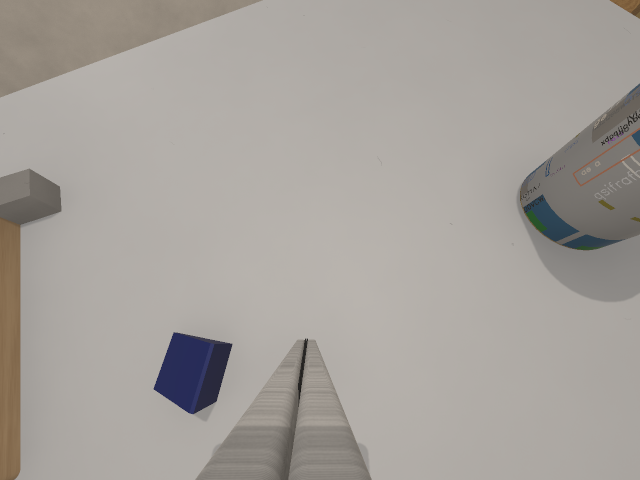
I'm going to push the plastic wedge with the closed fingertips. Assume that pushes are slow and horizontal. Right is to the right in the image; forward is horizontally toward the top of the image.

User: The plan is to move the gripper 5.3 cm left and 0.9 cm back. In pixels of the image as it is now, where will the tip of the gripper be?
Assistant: (209, 368)

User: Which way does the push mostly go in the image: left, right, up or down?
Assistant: left

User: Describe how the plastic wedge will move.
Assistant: It slides along with almost no turn.

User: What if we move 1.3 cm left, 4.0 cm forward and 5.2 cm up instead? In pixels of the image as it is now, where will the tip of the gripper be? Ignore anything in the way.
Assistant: (270, 253)

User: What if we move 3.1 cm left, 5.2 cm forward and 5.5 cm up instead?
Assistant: (228, 223)
